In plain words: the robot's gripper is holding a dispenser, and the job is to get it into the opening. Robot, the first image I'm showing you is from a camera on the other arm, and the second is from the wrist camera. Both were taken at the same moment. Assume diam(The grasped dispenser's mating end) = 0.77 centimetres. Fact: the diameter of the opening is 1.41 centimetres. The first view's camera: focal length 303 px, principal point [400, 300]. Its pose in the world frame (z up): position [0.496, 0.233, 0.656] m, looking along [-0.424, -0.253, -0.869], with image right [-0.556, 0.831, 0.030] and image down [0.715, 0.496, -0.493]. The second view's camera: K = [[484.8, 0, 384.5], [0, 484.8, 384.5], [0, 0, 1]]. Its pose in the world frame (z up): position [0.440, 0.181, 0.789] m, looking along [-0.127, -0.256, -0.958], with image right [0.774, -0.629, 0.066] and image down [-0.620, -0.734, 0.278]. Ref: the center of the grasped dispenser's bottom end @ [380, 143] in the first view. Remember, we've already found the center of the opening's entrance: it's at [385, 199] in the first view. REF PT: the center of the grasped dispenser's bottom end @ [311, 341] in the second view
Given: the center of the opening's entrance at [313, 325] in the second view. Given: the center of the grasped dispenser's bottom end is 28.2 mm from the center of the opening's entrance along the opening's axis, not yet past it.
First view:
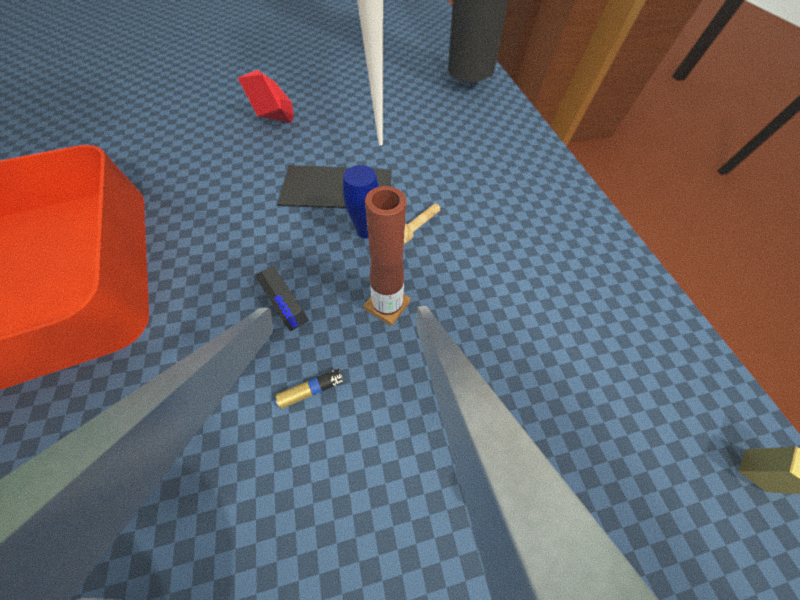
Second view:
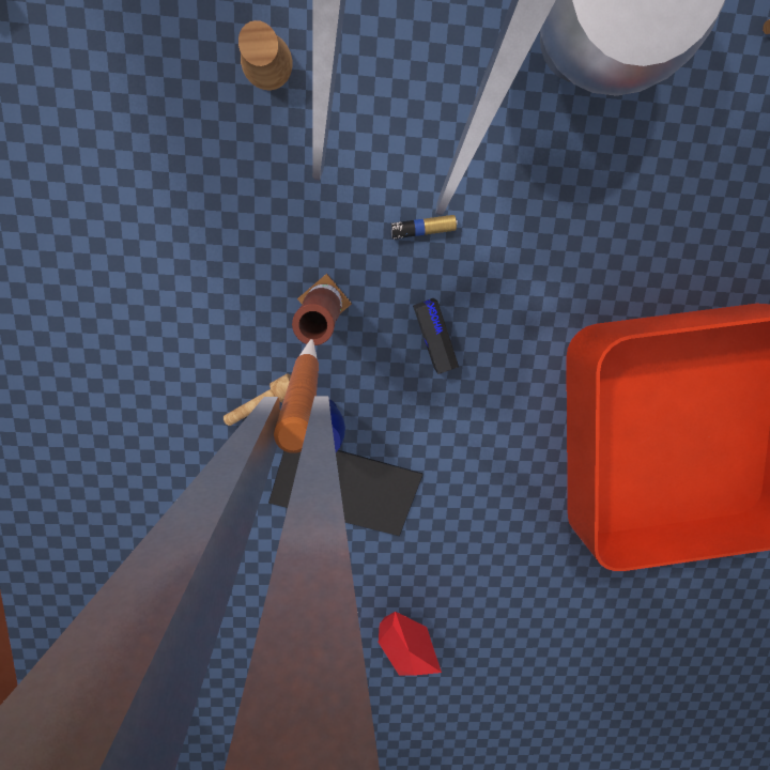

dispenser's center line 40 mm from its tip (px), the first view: [371, 22]
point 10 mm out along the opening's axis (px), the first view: [385, 183]
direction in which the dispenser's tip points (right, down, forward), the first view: [0.01, 0.46, 0.89]
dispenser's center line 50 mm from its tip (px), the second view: [306, 366]
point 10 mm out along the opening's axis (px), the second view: [311, 328]
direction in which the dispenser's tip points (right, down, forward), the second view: [-0.11, -0.26, 0.96]
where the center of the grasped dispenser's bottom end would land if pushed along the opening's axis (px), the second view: [316, 330]
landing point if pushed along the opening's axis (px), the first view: [382, 196]
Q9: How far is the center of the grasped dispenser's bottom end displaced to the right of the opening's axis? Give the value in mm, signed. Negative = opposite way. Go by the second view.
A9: +1
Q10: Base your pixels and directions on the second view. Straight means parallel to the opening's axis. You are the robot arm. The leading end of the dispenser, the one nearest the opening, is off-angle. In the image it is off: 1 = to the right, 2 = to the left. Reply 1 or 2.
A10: 2
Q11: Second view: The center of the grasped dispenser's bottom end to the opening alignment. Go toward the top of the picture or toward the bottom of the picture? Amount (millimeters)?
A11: up, 3 mm
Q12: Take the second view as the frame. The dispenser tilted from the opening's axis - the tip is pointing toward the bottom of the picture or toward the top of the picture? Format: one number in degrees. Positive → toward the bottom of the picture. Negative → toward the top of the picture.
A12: +1
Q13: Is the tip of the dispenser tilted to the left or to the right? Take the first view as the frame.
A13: The tip is tilted to the right.
